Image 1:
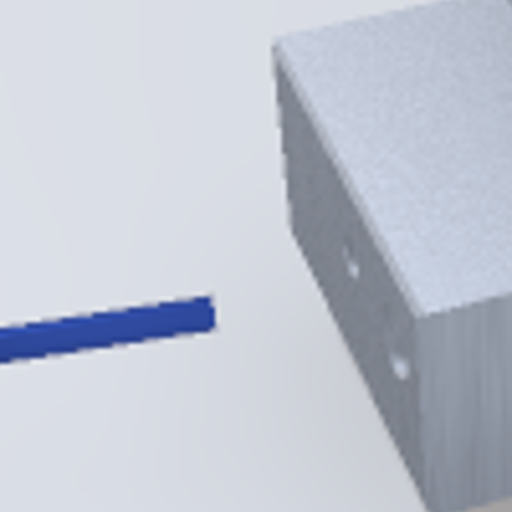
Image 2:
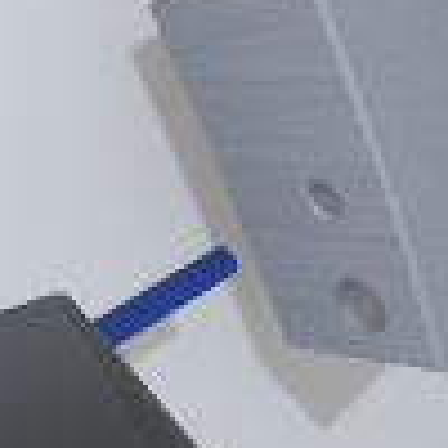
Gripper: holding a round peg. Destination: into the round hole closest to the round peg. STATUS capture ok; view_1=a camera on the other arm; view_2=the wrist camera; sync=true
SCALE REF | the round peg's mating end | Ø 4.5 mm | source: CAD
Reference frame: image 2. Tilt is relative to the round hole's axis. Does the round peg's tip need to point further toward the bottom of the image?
No
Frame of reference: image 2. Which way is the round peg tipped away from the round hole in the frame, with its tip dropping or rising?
dropping
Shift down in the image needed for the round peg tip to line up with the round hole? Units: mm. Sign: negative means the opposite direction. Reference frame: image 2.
2.1
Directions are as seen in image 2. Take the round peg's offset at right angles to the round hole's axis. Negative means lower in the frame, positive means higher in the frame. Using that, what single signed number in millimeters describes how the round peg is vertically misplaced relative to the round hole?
+2.1 mm
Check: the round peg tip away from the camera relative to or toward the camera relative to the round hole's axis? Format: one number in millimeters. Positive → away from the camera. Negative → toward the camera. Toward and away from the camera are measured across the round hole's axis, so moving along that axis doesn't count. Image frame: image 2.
3.5
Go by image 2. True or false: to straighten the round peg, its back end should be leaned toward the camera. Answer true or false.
false
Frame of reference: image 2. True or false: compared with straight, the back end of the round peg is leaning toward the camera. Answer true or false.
true
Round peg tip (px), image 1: (213, 312)
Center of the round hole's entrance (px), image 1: (349, 254)
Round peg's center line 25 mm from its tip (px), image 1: (11, 344)
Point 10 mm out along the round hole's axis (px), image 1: (273, 273)
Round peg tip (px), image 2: (225, 260)
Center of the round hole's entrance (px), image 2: (324, 200)
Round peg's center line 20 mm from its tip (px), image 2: (121, 323)
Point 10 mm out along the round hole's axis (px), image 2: (282, 234)
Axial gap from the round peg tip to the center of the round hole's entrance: 18.1 mm
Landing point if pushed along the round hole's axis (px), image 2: (303, 198)
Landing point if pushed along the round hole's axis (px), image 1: (350, 278)
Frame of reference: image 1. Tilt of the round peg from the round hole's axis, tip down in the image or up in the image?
Down
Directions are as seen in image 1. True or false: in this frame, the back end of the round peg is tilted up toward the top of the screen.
True
